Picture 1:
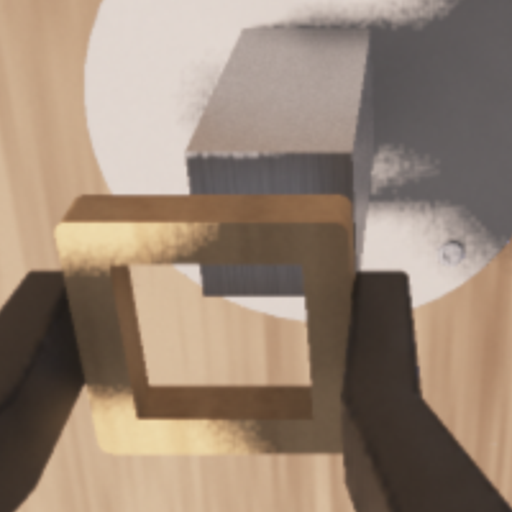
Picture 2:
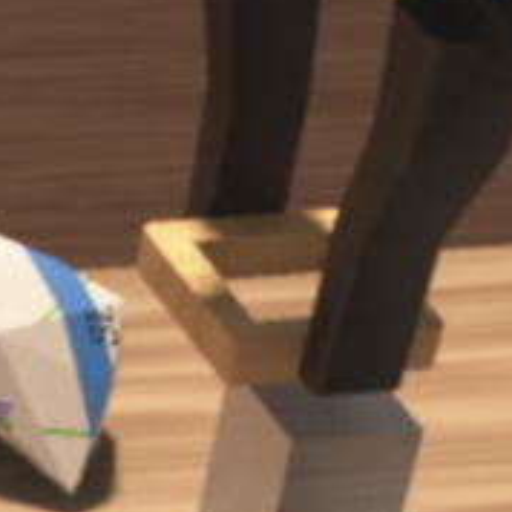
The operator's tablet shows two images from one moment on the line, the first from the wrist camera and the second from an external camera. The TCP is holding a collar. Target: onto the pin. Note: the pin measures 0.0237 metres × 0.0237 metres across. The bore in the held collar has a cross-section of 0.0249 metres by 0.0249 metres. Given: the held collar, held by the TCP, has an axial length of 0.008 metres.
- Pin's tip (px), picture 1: (274, 227)
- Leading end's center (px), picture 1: (225, 313)
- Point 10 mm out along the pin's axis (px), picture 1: (266, 260)
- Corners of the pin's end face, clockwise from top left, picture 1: (184, 152), (352, 152), (358, 296), (203, 296)
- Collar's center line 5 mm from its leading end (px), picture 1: (219, 332)
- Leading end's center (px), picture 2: (282, 318)
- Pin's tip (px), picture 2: (326, 396)
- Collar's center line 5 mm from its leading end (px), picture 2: (288, 291)
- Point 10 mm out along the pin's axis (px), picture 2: (338, 344)
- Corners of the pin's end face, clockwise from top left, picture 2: (230, 363), (359, 352), (424, 429), (292, 442)
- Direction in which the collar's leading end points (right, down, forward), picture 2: [-0.08, 0.83, 0.55]
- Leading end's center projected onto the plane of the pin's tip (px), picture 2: (268, 379)
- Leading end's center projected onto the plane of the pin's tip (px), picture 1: (237, 272)

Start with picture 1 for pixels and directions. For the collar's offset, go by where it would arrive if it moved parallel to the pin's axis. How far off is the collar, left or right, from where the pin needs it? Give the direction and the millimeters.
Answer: 3.4 mm left

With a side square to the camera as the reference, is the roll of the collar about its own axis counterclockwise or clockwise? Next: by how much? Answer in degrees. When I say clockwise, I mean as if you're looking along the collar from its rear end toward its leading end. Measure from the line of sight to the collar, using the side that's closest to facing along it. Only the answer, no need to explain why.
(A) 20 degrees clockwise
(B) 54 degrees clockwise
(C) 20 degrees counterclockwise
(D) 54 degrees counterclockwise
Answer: C

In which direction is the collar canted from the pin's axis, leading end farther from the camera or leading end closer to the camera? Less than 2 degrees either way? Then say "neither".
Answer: neither

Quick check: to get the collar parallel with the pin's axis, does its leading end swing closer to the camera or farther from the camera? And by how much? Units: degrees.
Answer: 0 degrees

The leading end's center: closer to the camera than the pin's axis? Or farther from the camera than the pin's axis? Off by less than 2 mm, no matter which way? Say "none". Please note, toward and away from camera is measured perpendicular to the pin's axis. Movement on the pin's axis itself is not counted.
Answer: Farther

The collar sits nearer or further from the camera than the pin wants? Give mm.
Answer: Further, 9.1 mm.

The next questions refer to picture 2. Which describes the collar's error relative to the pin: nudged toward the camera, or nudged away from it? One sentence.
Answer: It's nudged away from the camera.

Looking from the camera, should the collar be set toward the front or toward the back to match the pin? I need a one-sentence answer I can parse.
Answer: It should be set toward the front.

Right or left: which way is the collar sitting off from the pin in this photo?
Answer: left

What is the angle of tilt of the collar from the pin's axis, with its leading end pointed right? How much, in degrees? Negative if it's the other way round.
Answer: 0
